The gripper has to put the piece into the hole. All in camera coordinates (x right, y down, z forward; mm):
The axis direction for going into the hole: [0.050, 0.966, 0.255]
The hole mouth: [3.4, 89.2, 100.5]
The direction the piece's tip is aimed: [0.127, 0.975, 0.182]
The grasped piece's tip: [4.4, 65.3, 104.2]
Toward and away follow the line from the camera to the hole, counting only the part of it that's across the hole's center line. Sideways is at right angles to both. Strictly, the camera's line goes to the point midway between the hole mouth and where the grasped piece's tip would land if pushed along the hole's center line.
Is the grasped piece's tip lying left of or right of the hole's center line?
Right
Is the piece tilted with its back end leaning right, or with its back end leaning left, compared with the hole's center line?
Left
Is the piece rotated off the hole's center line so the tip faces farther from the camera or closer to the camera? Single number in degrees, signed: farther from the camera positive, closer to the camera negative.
-4
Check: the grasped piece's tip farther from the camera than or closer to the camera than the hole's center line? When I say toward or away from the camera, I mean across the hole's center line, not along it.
Farther
